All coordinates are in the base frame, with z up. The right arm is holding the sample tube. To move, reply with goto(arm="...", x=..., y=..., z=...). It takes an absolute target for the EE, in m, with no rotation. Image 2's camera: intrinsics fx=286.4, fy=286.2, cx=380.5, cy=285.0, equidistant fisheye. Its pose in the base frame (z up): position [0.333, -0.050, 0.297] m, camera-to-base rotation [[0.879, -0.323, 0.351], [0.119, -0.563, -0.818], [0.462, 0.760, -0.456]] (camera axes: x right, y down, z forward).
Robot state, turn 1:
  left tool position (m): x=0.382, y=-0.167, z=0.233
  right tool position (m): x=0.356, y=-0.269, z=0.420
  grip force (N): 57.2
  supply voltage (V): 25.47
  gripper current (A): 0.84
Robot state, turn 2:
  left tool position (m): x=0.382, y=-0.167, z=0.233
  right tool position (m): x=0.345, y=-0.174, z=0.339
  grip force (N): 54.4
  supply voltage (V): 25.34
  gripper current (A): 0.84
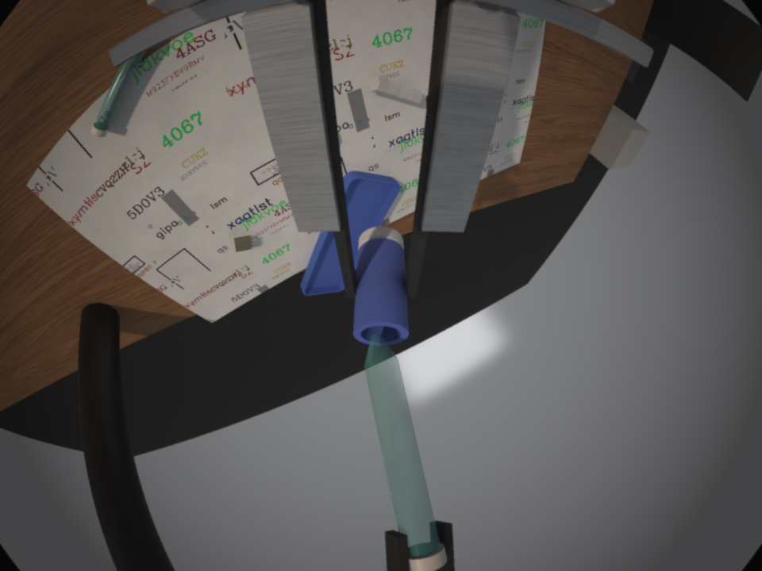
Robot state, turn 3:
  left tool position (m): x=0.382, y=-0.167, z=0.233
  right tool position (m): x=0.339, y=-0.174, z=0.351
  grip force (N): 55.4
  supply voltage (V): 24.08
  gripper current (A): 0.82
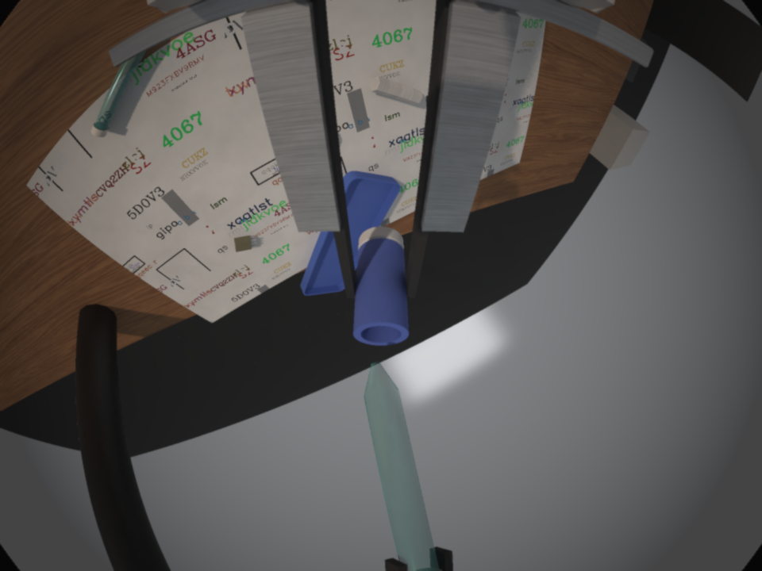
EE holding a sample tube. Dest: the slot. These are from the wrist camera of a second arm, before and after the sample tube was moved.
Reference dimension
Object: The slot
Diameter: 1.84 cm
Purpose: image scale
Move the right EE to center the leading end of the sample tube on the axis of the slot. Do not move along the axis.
goto(arm="right", x=0.341, y=-0.175, z=0.352)

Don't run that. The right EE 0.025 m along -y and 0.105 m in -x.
goto(arm="right", x=0.234, y=-0.199, z=0.351)
